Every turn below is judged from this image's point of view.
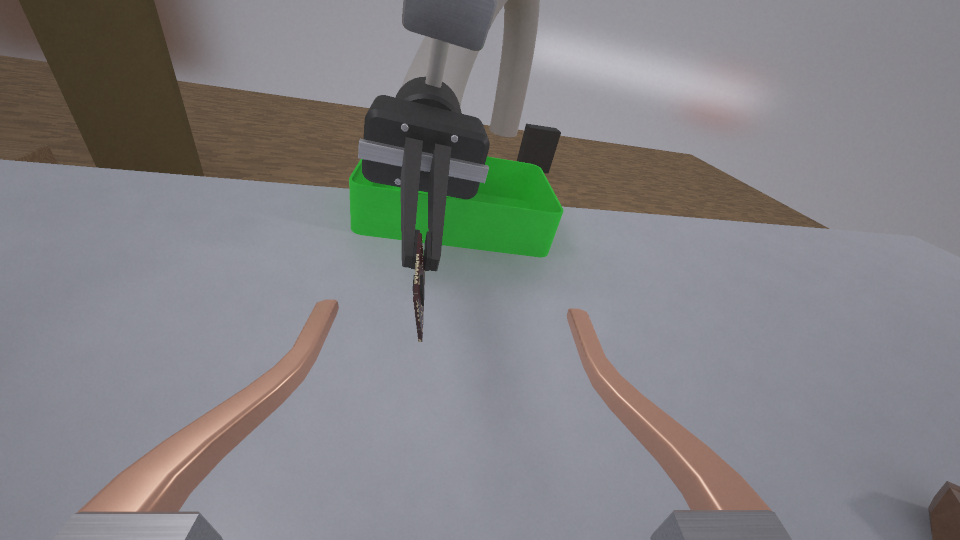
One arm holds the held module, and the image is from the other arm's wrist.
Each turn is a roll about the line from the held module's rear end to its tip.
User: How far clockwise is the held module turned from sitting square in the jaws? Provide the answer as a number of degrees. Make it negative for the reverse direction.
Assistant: -13.1
